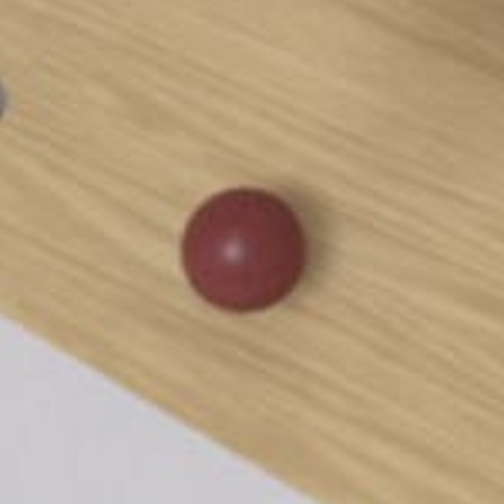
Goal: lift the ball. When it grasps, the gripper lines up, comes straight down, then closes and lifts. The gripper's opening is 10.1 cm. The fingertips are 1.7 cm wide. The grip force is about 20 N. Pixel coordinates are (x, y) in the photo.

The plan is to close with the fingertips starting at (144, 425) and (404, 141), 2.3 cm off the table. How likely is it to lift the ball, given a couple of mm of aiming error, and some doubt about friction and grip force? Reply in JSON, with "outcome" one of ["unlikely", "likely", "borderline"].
{"outcome": "borderline"}
